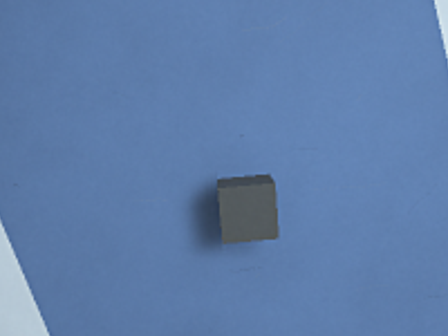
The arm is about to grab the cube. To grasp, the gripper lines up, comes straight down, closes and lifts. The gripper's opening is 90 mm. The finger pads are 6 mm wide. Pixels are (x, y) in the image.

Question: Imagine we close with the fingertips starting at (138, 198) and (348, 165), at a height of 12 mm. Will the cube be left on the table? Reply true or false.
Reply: false
